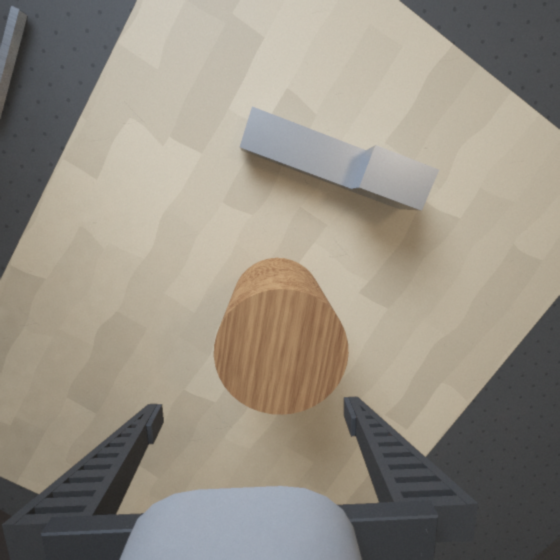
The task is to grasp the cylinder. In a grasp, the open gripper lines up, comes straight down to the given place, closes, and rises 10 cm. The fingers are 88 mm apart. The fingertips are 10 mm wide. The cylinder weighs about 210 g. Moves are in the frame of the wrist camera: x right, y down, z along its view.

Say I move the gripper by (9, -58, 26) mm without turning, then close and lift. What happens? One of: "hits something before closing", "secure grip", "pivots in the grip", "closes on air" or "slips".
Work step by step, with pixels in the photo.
Open fingertips: (194, 291) and (349, 287)
Their height above the table: 69 mm
Way in: clear.
The fingers overlap it by 27 mm from their tips.
They meet a corner or a slope.
That's too steep for friction to hold.
Answer: slips
